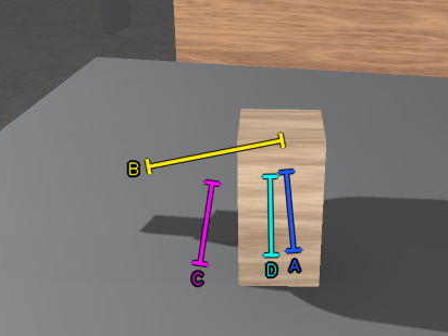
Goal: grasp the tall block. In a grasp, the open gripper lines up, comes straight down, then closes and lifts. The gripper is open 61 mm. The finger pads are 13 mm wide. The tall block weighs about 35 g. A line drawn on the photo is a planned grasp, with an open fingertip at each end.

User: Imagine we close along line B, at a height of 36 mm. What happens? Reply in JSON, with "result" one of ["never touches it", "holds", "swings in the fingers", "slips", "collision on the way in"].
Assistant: {"result": "never touches it"}
